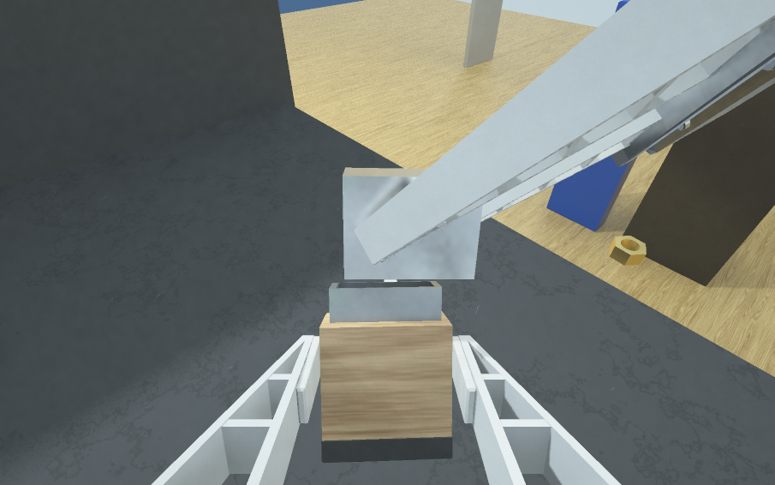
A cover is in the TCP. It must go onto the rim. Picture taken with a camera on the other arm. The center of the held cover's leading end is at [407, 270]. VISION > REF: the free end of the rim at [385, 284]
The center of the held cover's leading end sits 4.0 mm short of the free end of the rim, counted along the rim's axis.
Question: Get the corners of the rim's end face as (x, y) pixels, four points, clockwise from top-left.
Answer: [332, 282], [435, 281], [441, 286], [328, 288]

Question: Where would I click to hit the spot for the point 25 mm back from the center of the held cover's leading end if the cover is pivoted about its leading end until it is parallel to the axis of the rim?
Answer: [406, 180]

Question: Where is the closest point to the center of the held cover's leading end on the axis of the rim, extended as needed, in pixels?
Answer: [384, 270]

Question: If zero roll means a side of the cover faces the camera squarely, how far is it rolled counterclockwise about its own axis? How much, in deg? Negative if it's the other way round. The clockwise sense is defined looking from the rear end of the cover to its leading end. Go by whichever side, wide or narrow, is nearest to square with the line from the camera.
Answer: 6.8

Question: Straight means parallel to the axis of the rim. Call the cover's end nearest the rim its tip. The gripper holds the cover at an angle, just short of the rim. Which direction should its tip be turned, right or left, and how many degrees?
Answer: Right, 2.2 degrees

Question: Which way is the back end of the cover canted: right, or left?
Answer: It's canted right.

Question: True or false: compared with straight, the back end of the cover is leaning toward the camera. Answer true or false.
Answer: true

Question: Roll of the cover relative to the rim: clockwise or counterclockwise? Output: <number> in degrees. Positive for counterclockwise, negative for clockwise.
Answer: 0.7

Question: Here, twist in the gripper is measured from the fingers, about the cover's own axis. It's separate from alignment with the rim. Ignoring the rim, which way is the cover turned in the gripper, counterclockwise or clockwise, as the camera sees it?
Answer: It's turned counterclockwise in the gripper.
